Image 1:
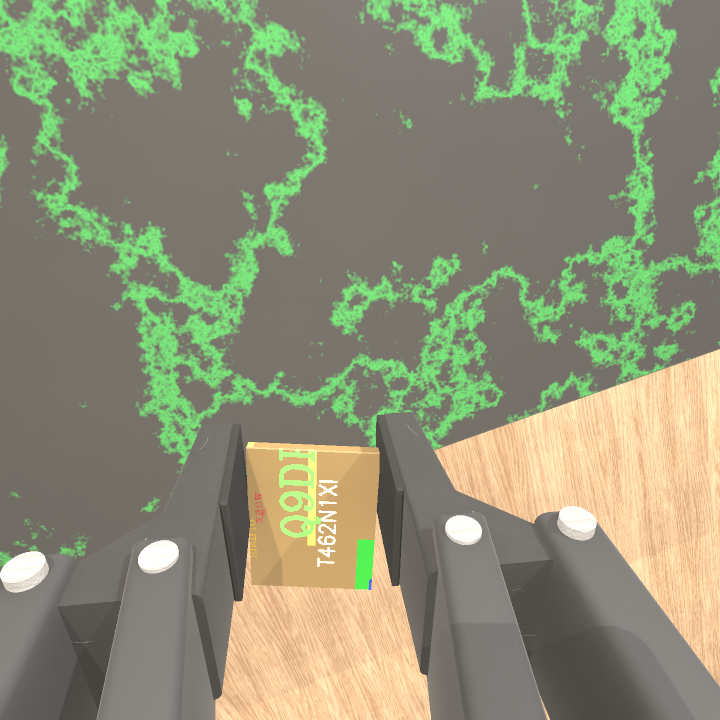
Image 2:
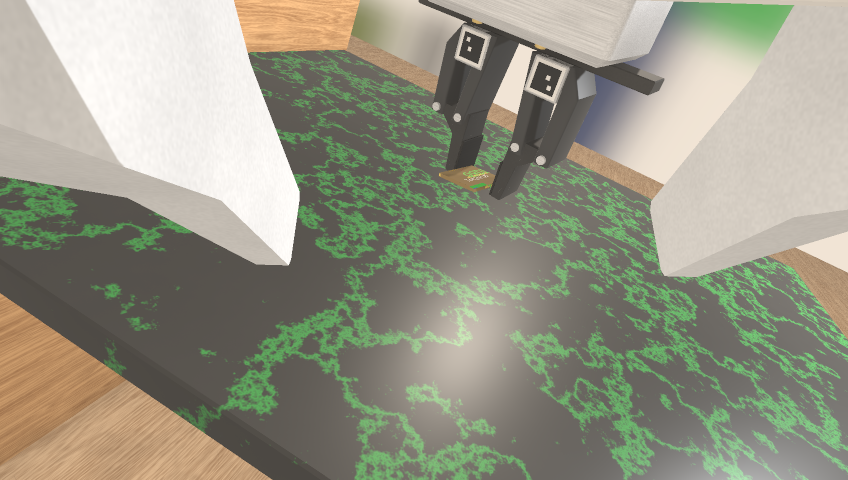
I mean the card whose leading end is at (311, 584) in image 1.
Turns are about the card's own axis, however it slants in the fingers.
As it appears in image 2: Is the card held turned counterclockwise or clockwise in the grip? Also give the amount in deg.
counterclockwise, 7°
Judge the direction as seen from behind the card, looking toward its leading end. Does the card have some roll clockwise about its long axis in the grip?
yes
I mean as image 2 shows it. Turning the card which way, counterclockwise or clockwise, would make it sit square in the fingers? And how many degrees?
clockwise, 7°
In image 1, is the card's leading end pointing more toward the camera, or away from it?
away
